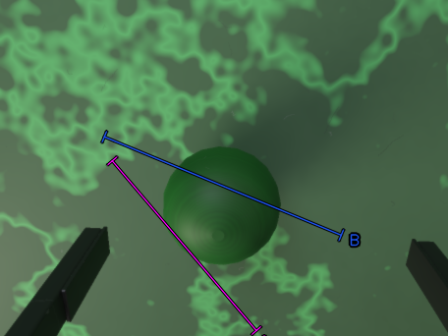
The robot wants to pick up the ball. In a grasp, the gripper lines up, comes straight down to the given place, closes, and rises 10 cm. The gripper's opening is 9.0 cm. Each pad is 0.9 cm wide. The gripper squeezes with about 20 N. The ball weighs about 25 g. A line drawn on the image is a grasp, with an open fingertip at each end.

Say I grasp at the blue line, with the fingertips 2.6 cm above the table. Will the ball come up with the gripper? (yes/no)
yes
